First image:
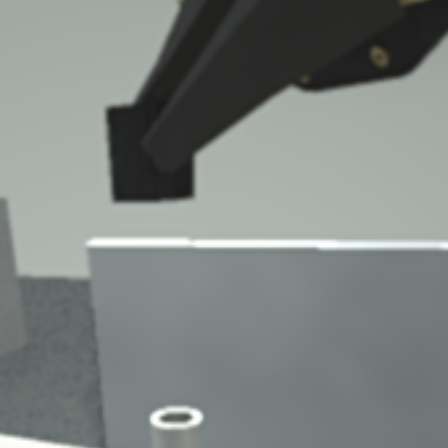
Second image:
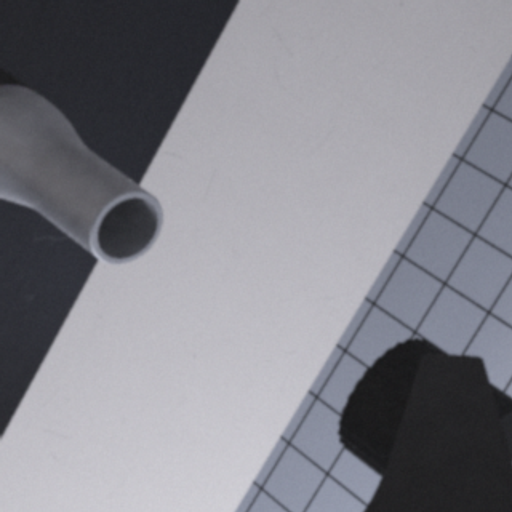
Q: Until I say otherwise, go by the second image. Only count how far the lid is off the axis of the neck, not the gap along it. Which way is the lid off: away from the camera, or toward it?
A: away
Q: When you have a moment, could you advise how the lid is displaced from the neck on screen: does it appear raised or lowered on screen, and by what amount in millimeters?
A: Raised, 3 mm
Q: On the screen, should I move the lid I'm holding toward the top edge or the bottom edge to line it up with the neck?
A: bottom
